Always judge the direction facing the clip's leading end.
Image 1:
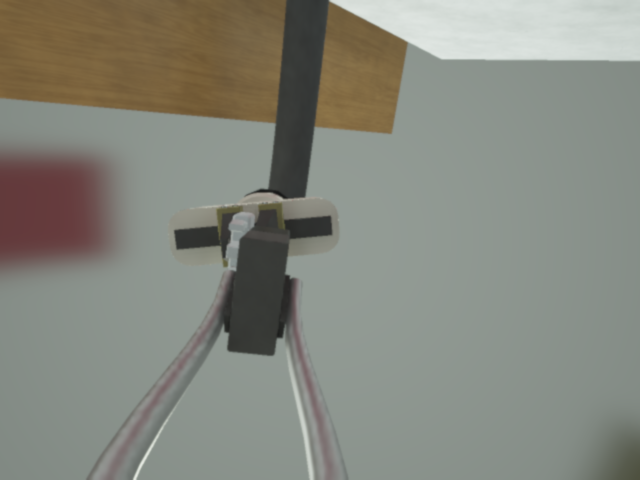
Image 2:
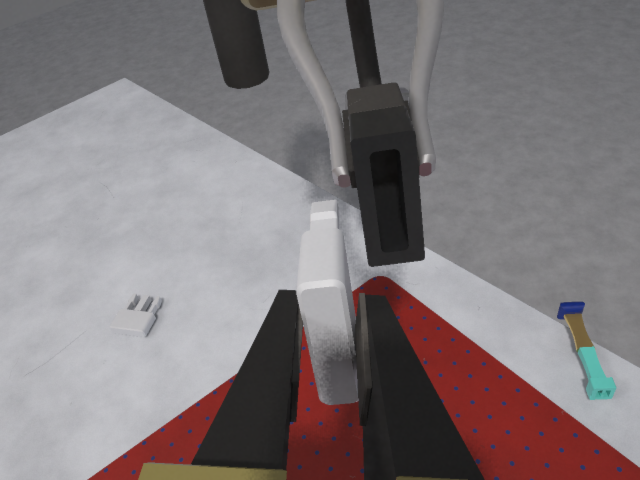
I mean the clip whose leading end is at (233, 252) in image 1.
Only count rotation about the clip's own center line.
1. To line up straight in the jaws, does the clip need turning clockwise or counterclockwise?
counterclockwise

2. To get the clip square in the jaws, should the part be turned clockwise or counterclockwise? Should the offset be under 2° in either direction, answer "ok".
counterclockwise
